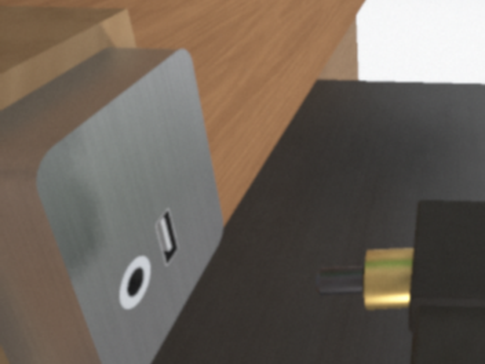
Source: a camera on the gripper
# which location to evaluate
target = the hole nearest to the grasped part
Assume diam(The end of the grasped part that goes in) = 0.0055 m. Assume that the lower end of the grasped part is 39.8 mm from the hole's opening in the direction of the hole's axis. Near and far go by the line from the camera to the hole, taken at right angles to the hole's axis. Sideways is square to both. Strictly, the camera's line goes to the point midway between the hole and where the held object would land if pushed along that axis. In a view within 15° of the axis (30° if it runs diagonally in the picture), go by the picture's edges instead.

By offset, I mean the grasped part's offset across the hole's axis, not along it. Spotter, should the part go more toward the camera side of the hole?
Yes
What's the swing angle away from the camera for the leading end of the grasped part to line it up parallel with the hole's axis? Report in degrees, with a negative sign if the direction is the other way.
+1
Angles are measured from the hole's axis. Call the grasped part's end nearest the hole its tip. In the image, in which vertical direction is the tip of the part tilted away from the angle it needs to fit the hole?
Down
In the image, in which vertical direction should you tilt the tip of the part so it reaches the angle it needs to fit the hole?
Up
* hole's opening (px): [135, 281]
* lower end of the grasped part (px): [317, 281]
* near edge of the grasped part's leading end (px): [316, 281]
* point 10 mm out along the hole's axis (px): [180, 283]
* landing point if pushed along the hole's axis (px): [139, 277]
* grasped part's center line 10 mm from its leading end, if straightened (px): [362, 282]
